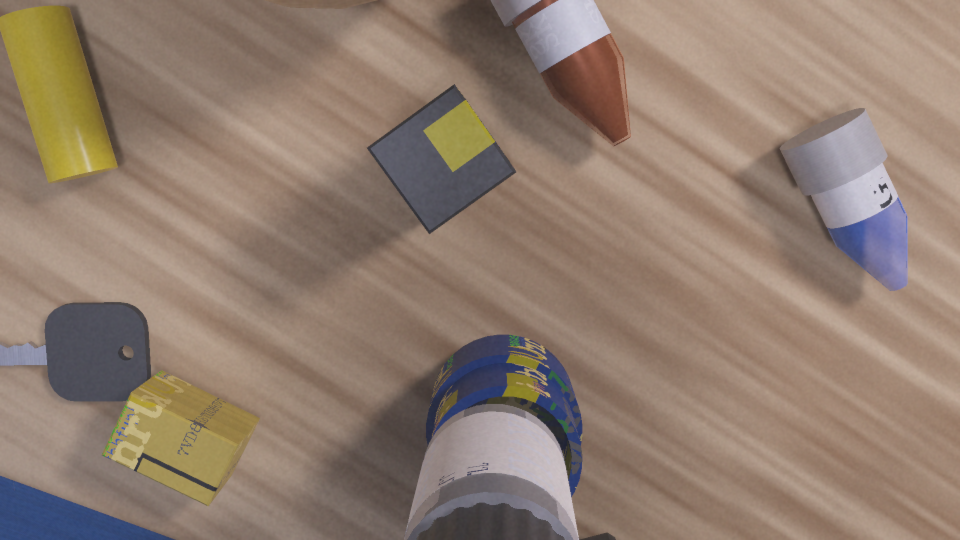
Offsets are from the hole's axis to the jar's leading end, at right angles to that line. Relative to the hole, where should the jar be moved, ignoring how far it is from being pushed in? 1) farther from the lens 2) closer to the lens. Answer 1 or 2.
1

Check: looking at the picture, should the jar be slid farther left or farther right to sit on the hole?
Farther right

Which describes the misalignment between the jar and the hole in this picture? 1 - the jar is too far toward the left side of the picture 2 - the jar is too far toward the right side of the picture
1
